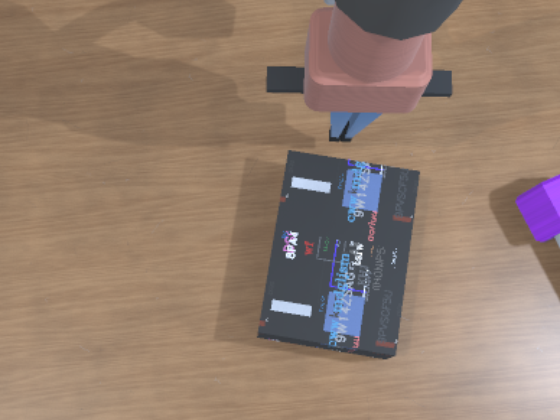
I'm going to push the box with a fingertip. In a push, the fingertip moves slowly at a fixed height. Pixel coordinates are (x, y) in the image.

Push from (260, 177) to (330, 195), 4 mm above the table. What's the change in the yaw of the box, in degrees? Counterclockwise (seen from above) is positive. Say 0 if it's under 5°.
-25
